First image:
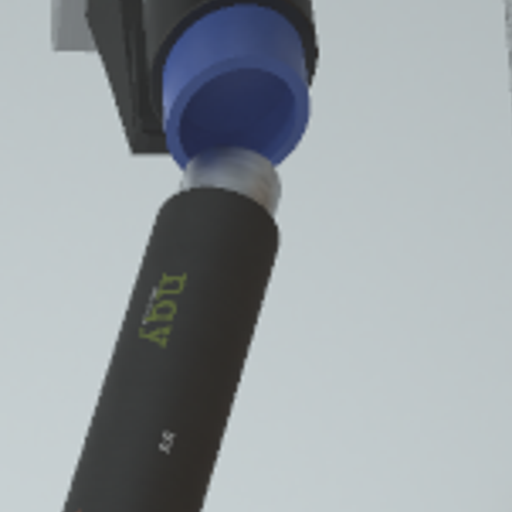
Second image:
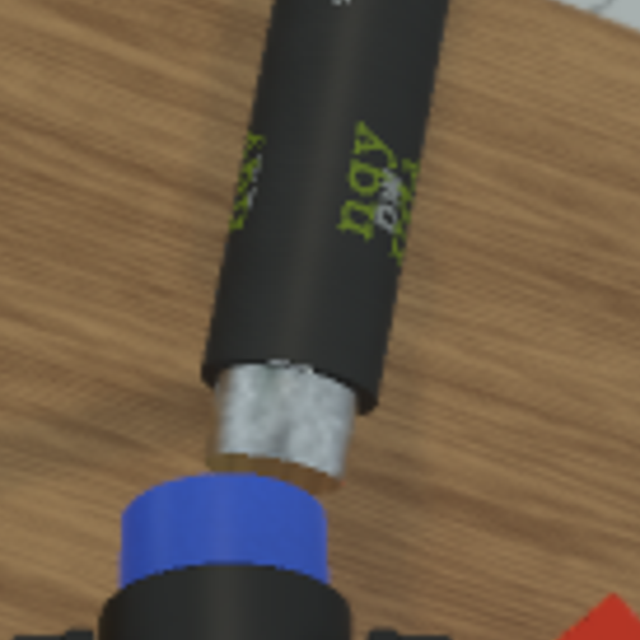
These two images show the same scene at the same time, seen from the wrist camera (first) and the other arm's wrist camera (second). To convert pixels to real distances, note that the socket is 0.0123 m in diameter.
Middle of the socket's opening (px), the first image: (237, 123)
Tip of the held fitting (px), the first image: (232, 182)
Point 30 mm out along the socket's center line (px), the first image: (258, 341)
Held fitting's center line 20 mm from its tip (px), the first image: (183, 342)
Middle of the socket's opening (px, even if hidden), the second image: (223, 524)
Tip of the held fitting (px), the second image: (272, 474)
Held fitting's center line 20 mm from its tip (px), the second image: (319, 222)
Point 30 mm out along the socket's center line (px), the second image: (216, 196)
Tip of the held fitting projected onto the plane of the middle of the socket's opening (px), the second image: (274, 524)
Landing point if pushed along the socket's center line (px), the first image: (229, 154)
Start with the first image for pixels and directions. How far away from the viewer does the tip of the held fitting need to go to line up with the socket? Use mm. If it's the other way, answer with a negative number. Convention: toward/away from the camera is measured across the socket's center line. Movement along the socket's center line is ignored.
-3.6
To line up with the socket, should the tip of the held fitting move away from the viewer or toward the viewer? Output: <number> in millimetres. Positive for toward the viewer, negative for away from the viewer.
3.6
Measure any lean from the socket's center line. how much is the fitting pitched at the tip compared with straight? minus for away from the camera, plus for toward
+6°
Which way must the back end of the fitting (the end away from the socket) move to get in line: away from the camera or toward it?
Toward it
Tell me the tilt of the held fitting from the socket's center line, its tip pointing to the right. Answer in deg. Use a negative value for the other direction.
19
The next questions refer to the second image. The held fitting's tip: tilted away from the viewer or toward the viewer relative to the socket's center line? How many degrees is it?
16° away
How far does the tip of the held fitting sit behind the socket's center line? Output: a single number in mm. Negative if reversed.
0.3
